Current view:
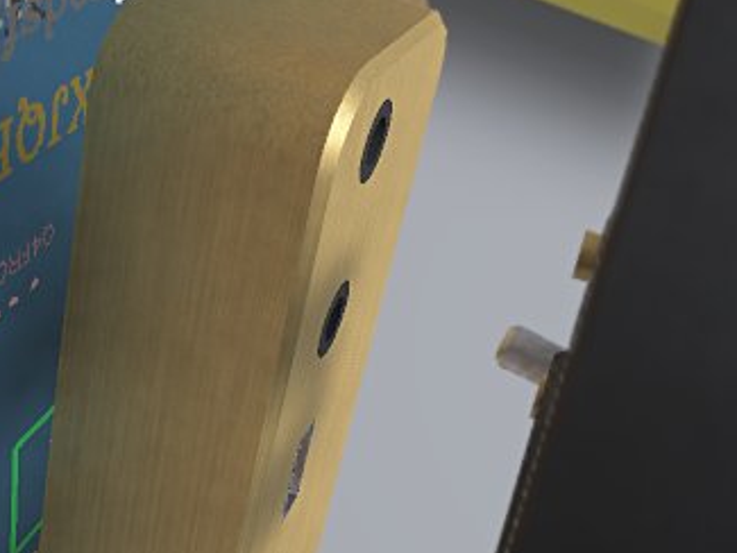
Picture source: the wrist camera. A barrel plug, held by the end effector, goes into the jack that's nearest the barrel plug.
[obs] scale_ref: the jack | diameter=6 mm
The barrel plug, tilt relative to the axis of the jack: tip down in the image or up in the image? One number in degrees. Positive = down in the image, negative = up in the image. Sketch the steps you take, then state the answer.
Tip at [502, 342]
10 mm back along its center line: [577, 379]
If it were straight, that would be at [582, 368]
The difference has a component of 11.8 px down in the image
At about 8.32 px/mm, that's 11.8 / 8.32 = 1.4 mm
Its rear end leans asin(1.4 / 10) = 8° that way, so its tip points up in the image
So: -8
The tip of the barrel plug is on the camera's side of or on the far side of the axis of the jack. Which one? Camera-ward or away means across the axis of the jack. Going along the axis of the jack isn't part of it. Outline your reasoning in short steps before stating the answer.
Tip at [502, 342], jack at [333, 319]
Gap along the axis ≈ 20.3 mm
Pushed straight in, it lands at [334, 286]
Its miss has a component of 10.2 px towards the camera
Scale that way ≈ 1.61 px/mm
Offset = 10.2 / 1.61 = 6.3 mm
So: Camera's side
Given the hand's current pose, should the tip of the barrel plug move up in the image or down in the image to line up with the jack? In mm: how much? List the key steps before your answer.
Tip at [502, 342], jack at [333, 319]
Gap along the axis ≈ 20.3 mm
Pushed straight in, it lands at [334, 286]
Its miss has a component of 31.5 px up in the image
Scale that way ≈ 8.38 px/mm
Offset = 31.5 / 8.38 = 3.8 mm
So: 3.8 mm down
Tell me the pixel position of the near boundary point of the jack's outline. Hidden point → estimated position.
[329, 317]
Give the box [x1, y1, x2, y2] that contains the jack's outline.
[324, 296, 343, 341]
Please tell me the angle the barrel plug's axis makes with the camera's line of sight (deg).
88
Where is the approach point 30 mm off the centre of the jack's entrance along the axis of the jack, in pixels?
[568, 396]
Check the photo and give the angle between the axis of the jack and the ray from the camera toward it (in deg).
80
